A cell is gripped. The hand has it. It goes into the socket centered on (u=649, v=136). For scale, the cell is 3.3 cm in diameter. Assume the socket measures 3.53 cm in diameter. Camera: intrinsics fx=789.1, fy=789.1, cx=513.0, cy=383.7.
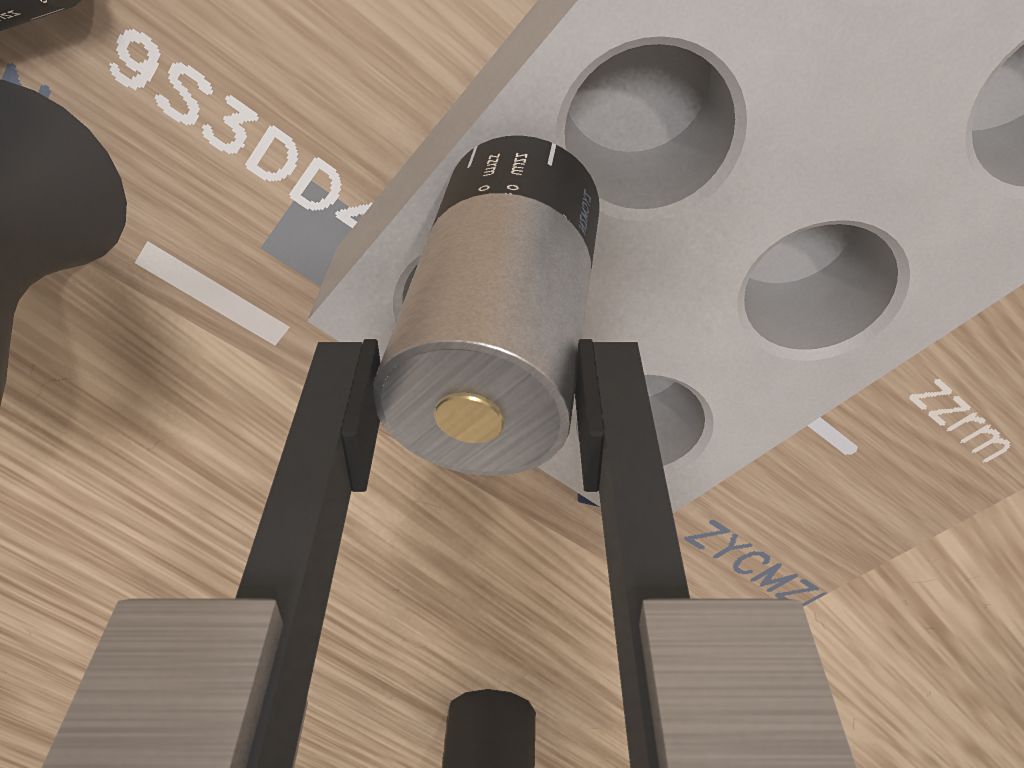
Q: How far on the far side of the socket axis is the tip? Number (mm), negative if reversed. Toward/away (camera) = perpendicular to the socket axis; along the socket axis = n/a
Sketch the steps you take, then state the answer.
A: Tip at [523, 204], socket at [649, 136]
Gap along the axis ≈ 3.8 mm
Pushed straight in, it lands at [523, 196]
Its miss has a component of 45.0 px away from the camera
Scale that way ≈ 4.41 px/mm
Offset = 45.0 / 4.41 = 10.2 mm
Answer: 10.2

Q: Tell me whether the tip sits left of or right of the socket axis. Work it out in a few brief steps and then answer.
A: Tip at [523, 204], socket at [649, 136]
Gap along the axis ≈ 3.8 mm
Pushed straight in, it lands at [523, 196]
Its miss has a component of 131.2 px left
Scale that way ≈ 4.72 px/mm
Offset = 131.2 / 4.72 = 27.8 mm
Answer: left

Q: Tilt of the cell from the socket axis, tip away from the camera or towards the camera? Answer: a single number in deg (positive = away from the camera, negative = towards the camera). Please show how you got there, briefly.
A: Tip at [523, 204]
50 mm back along its center line: [481, 368]
If it were straight, that would be at [516, 342]
The difference has a component of 24.7 px away from the camera
At about 4.73 px/mm, that's 24.7 / 4.73 = 5.2 mm
Its rear end leans asin(5.2 / 50) = 6° that way, so its tip points towards the camera
Answer: -6

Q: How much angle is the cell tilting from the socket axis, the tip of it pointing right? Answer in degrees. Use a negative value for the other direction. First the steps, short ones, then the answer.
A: Tip at [523, 204]
50 mm back along its center line: [481, 368]
If it were straight, that would be at [516, 342]
The difference has a component of 39.6 px left
At about 5.84 px/mm, that's 39.6 / 5.84 = 6.8 mm
Its rear end leans asin(6.8 / 50) = 8° that way, so its tip points right
Answer: 8

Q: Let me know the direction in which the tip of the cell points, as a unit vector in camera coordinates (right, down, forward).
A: [0.15, -0.72, 0.68]

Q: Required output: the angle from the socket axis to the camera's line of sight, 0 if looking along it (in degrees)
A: 23 deg

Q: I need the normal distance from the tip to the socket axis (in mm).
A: 29.6 mm
